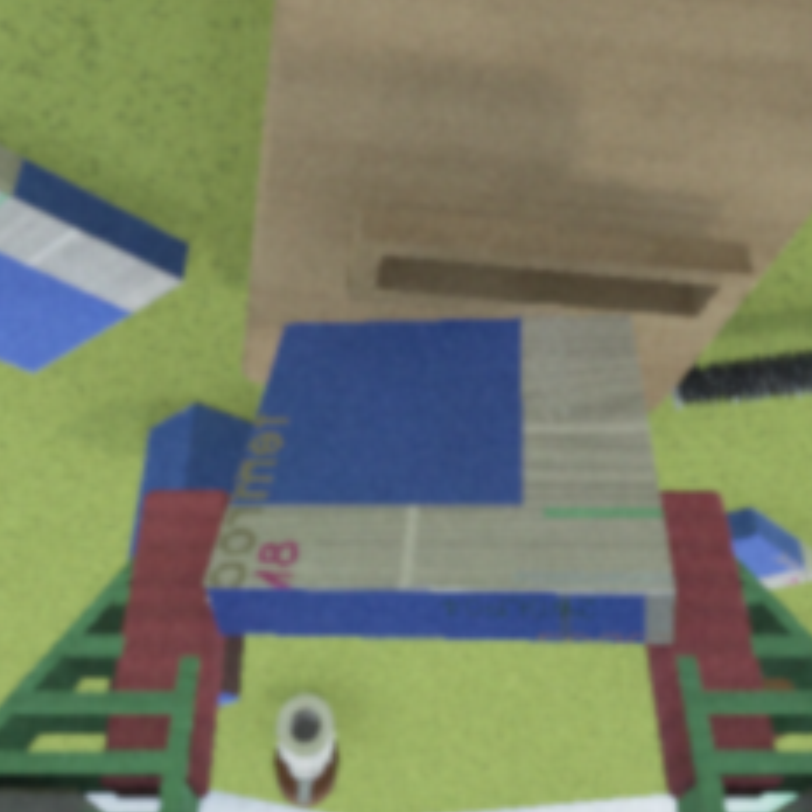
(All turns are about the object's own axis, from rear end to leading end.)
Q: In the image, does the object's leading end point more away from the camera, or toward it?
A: away
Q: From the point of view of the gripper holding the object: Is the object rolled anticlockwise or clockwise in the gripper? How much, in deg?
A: 6° anticlockwise
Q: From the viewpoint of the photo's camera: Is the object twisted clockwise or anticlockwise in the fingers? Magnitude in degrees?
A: 6° anticlockwise
